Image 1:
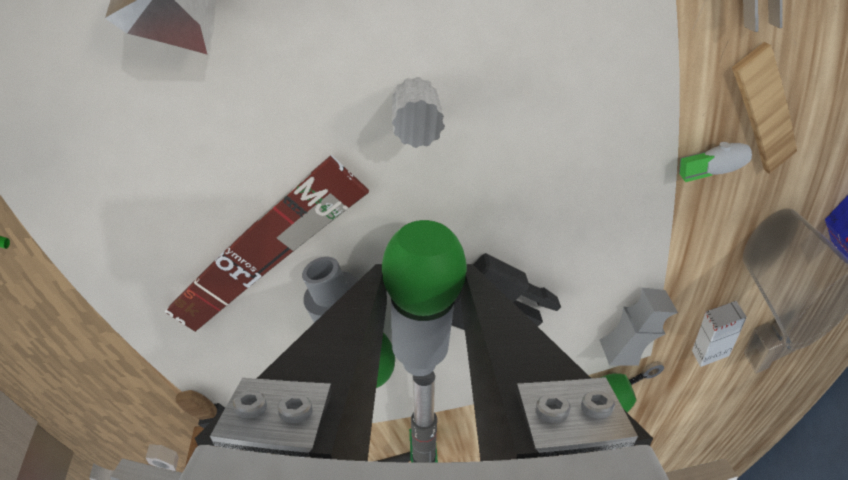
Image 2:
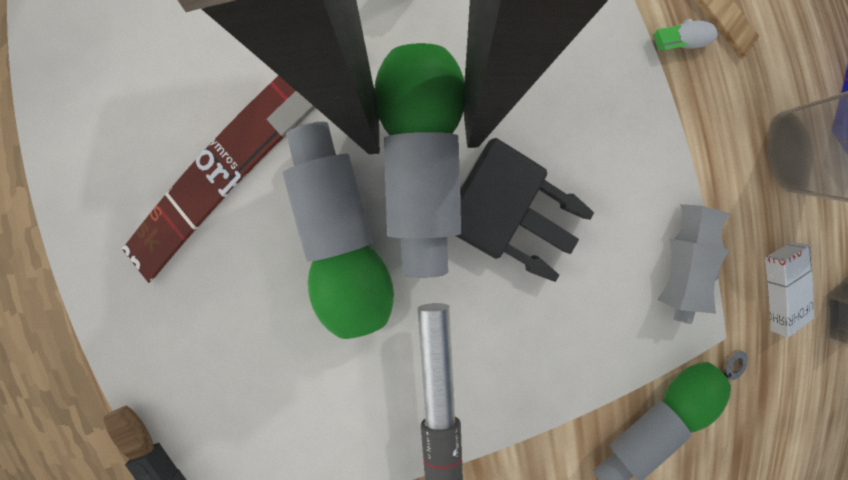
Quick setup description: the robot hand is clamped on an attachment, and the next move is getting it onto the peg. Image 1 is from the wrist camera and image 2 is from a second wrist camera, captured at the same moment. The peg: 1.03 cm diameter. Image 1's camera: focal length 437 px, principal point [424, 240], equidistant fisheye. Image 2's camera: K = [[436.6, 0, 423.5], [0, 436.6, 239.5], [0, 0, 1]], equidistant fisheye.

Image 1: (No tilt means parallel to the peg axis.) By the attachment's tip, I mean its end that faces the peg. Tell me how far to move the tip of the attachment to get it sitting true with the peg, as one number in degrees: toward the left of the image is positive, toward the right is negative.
-2°

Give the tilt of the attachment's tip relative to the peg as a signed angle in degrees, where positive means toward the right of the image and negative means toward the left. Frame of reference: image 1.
-2°

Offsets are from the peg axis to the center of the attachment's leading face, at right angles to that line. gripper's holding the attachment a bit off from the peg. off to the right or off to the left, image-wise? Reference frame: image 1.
to the left

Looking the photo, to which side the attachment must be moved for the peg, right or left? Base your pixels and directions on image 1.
Right

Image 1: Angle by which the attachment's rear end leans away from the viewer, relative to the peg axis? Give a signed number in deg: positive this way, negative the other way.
-1
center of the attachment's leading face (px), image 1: [419, 362]
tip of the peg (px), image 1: [423, 376]
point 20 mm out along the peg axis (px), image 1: [423, 350]
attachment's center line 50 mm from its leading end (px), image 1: [423, 281]
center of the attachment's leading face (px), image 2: [425, 273]
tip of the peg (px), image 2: [433, 307]
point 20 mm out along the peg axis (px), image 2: [429, 245]
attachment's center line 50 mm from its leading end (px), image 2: [420, 112]
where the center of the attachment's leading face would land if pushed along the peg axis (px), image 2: [427, 307]
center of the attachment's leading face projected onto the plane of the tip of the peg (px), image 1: [419, 376]
